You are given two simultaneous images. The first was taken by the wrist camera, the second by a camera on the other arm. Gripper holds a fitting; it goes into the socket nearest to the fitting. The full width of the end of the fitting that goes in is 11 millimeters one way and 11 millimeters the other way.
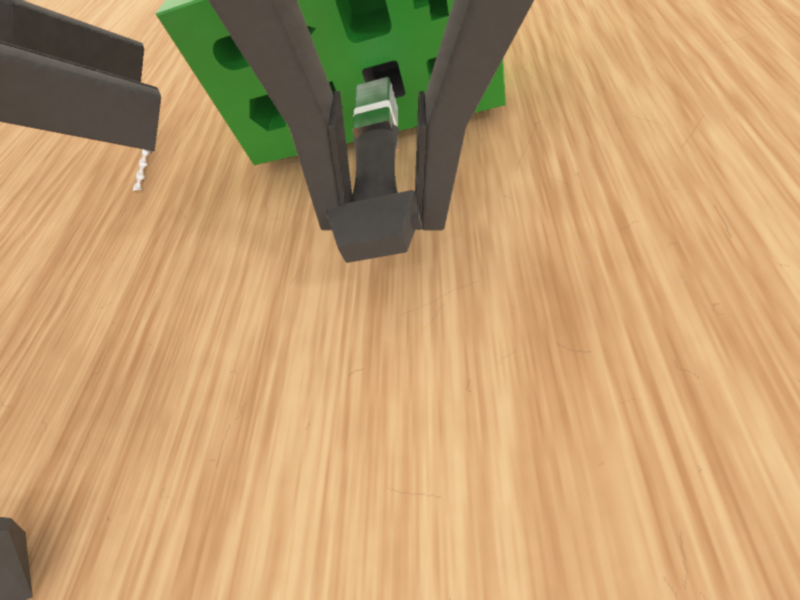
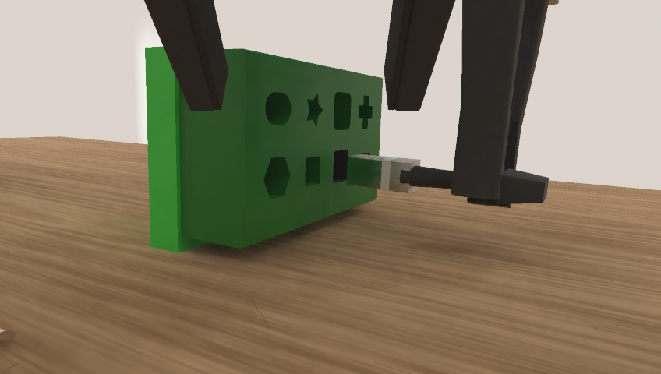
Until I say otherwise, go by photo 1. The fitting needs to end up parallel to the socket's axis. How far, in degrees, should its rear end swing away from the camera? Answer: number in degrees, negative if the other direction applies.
-1
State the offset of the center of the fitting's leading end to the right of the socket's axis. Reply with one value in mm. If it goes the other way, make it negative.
-2
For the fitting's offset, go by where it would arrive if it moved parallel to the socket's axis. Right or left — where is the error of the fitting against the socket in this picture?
Left
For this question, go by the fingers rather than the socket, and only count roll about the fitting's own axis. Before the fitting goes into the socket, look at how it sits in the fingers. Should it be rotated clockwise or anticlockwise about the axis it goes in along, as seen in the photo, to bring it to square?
It should be rotated clockwise.
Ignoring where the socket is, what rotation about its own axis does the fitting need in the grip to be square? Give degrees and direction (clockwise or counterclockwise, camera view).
14° clockwise
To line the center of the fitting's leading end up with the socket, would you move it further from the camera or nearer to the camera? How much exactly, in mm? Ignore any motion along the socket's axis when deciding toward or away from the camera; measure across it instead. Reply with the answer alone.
Nearer, 1 mm
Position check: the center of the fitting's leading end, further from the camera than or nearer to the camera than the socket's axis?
Further
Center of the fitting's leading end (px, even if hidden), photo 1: [377, 96]
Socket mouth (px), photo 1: [384, 82]
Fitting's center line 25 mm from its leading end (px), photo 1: [375, 143]
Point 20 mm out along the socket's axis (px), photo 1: [383, 117]
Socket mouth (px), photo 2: [340, 166]
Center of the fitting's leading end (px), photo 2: [353, 169]
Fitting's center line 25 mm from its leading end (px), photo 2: [418, 176]
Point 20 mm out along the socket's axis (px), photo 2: [389, 170]
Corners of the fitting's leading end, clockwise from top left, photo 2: [347, 156], [359, 154], [358, 181], [346, 184]
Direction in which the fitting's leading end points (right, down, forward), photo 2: [-0.88, -0.11, 0.47]
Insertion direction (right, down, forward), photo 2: [-0.87, -0.10, 0.47]
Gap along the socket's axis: 6 mm
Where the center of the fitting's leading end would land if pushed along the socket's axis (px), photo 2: [337, 168]
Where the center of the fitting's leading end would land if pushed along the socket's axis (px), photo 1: [377, 86]
